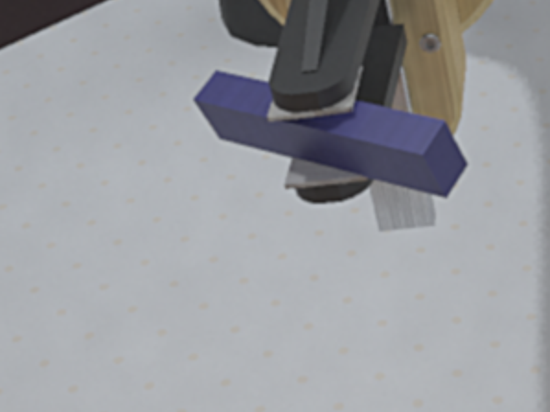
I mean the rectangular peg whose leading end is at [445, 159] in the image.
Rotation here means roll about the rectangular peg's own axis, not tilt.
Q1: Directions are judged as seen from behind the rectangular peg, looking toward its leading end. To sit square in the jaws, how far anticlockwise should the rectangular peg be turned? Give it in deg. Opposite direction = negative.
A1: 19

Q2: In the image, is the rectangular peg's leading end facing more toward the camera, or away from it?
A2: toward
